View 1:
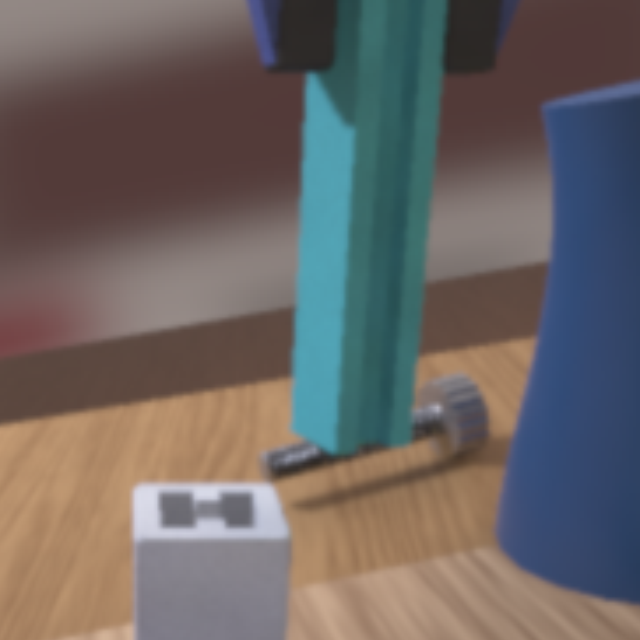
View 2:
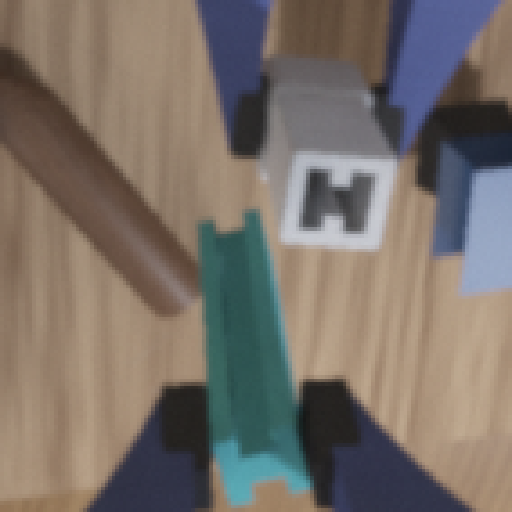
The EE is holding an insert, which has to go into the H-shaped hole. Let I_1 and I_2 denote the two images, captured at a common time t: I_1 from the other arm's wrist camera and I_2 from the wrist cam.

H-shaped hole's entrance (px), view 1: (208, 509)
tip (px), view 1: (349, 439)
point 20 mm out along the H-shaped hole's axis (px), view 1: (212, 353)
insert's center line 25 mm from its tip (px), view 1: (362, 241)
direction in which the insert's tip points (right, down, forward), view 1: [0.00, 0.95, 0.31]
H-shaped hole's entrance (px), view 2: (336, 201)
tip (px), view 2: (235, 240)
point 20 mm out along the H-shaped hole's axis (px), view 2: (355, 258)
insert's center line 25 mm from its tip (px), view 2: (245, 324)
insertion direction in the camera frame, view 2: [-0.02, -0.41, 0.91]
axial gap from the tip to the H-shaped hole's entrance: 7.4 mm
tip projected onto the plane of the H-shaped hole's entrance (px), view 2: (232, 220)
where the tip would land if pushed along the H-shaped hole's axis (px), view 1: (345, 493)

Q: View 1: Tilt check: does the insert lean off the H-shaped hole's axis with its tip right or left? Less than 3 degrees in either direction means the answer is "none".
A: none

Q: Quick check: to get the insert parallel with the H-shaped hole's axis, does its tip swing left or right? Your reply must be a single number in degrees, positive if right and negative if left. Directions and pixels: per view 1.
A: 0

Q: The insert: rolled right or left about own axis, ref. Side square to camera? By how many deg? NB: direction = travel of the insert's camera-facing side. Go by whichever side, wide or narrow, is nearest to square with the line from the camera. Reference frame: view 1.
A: 33 degrees right

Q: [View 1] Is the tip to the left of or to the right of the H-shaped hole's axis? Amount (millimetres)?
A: 17.1 mm right

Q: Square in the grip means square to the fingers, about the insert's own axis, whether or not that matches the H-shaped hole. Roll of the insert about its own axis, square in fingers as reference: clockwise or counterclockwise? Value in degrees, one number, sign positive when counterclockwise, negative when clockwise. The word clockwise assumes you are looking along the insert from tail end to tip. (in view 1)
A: 13

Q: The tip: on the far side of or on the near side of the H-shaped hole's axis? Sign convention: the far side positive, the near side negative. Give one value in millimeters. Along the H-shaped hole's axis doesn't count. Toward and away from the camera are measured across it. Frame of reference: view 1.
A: 8.0

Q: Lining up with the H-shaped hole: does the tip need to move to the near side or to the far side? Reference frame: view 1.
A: near side

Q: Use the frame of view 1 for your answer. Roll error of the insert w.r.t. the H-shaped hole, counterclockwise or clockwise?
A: counterclockwise

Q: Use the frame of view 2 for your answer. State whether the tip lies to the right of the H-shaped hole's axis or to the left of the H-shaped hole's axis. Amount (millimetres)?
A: 18.9 mm left

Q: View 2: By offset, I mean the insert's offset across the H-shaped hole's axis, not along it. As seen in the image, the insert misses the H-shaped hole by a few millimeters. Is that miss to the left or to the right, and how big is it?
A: To the left, 18.9 mm

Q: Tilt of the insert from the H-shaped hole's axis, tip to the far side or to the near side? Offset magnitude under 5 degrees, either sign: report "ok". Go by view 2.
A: ok
